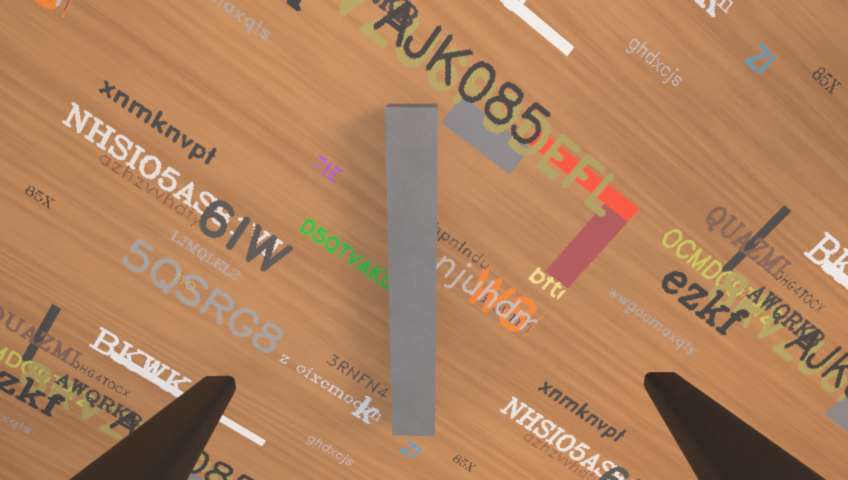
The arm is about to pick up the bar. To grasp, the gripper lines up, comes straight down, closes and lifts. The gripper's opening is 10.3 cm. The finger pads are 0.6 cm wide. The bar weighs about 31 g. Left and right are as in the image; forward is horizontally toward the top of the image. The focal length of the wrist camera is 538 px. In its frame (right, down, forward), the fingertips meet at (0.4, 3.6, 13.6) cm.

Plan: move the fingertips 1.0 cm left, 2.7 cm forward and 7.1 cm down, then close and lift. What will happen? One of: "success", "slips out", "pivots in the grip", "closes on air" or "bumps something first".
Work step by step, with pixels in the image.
Open fingertips: (268, 207) and (552, 203)
Their height above the table: 0.7 cm
Way in: clear.
The fingers overlap it by 0.8 cm from their tips.
Width at the pads: 1.6 cm
Once gripped, the pads press on it head-on.
Weight: about 31 g
Center of mass: (413, 280), 2.9 cm horizontally from the middle of where it's gripped
The pads can hold that.
Answer: success

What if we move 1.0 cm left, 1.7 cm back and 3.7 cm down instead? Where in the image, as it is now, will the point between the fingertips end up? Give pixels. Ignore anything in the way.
(405, 361)
